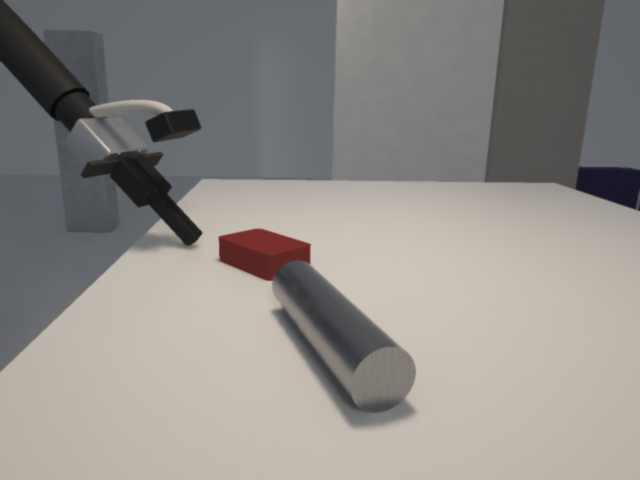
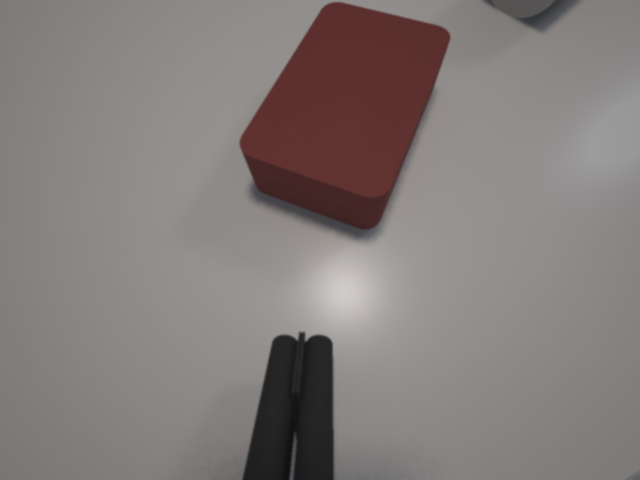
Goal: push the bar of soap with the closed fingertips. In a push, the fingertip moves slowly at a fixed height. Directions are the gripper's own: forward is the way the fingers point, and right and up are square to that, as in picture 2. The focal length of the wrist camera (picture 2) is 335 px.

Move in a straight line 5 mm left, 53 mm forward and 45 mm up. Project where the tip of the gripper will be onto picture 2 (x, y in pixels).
[296, 174]

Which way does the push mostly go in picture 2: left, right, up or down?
up

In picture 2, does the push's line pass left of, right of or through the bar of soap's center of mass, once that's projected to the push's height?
Left of it

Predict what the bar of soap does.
It slides, and turns clockwise by about 5° (seen from above).

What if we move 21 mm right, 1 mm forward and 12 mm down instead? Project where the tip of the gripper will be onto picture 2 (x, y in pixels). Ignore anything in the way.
[367, 378]
